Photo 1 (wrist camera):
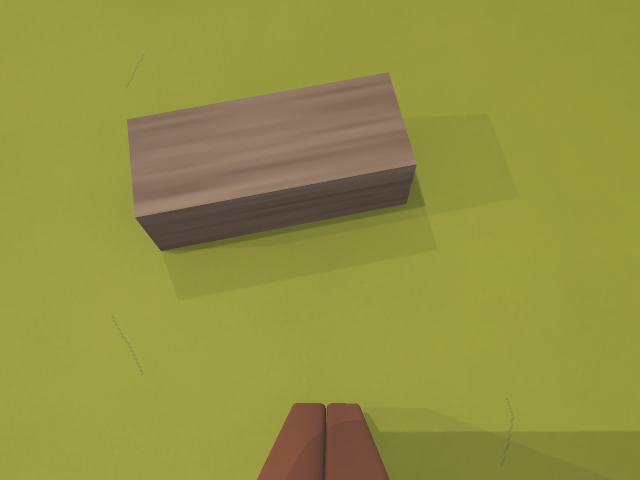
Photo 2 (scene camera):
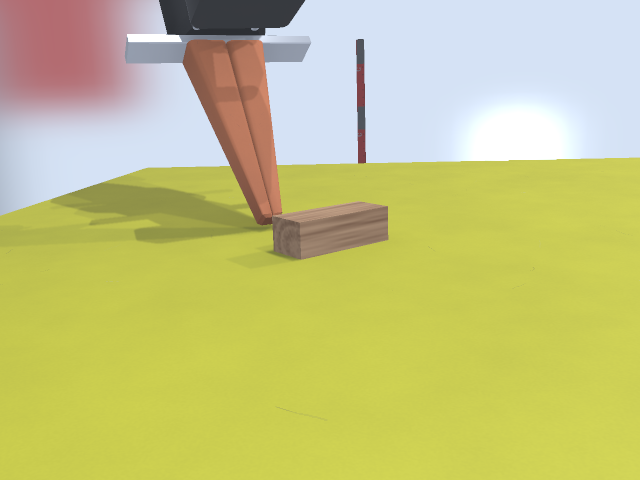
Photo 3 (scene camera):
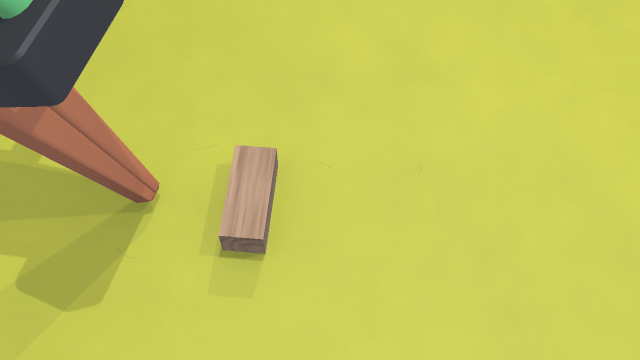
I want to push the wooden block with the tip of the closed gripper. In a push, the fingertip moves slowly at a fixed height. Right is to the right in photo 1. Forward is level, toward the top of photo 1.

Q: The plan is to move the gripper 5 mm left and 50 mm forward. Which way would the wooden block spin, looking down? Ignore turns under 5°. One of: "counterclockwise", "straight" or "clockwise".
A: counterclockwise

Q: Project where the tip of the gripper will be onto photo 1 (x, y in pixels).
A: [303, 171]

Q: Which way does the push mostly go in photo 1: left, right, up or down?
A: up

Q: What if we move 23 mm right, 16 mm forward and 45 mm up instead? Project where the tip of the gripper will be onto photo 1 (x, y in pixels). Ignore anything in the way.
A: [525, 243]

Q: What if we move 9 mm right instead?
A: [381, 428]
